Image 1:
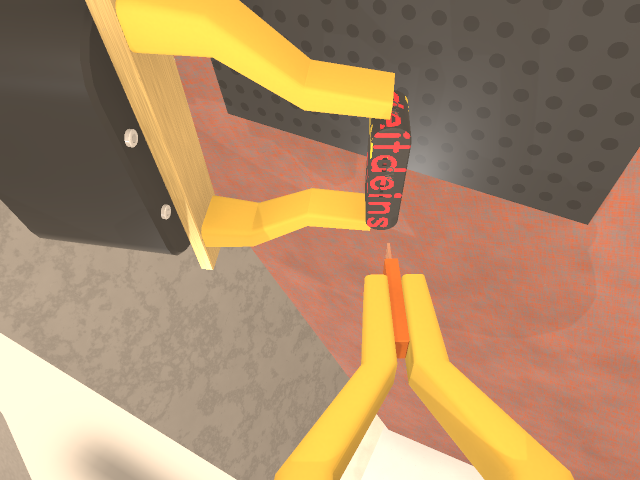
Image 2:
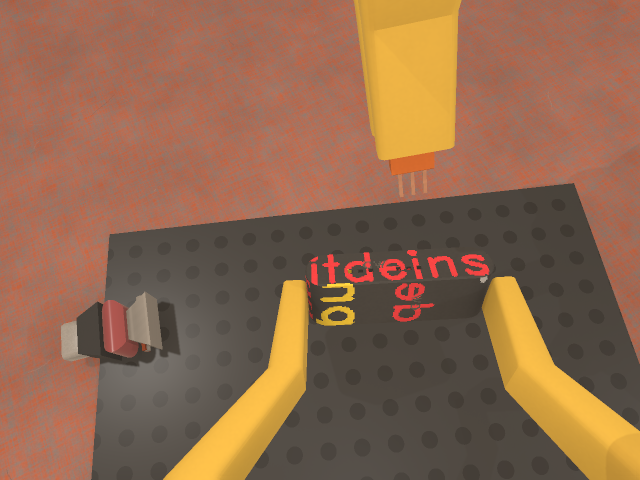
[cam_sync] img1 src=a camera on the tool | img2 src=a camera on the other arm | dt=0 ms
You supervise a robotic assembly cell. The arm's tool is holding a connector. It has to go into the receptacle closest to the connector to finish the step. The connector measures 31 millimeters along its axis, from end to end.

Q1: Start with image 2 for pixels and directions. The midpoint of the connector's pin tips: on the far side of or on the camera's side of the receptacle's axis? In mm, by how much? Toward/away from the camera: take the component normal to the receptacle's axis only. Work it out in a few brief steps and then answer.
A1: Image 2: tip at [413, 194], receptacle at [408, 267]
Image 1: tip at [387, 249], receptacle at [381, 191]
Let g be the gap along the axis, d the offset away from image 2's camera, and s the offset to the right in image 2
s ≈ -1.1 mm
In image 2 it looks 15.8 mm out along the axis: 0.7 g + 0.72 d = 15.8
In image 1 it looks 1.0 mm across the axis (right is positive): 0.93 d - 0.36 s = 1.0
Solving: g = 21.9 mm, d = 0.6 mm
=> far side, 0.6 mm
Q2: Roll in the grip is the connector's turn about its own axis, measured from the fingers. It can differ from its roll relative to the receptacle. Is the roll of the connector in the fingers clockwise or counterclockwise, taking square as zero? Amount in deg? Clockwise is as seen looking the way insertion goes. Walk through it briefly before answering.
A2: Across its tip, its midline runs from [399, 196] to [426, 191]
Square in the fingers, that would run from [399, 196] to [426, 191]
So it's rolled about 0°
=> 0°
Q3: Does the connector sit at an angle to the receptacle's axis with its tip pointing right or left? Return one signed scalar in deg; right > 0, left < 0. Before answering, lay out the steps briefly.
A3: Tip at [413, 194]
10 mm back along its center line: [410, 153]
If it were straight, that would be at [418, 153]
The difference has a component of 7.5 px left
At about 5.09 px/mm, that's 7.5 / 5.09 = 1.5 mm
Its tail end leans asin(1.5 / 10) = 9° that way, so its tip points right
=> 9
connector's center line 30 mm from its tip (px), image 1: [399, 346]
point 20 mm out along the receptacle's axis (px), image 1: [383, 245]
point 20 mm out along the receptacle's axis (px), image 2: [417, 203]
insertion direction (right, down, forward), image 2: [0.05, 0.74, 0.68]
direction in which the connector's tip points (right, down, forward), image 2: [0.19, 0.75, 0.63]
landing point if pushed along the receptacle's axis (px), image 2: [404, 265]
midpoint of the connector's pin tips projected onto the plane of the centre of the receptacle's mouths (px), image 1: [384, 190]
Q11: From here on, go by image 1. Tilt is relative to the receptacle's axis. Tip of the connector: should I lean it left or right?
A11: Right.
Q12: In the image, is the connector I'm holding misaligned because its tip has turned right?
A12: No
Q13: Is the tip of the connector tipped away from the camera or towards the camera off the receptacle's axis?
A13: away
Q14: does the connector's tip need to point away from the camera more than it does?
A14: no
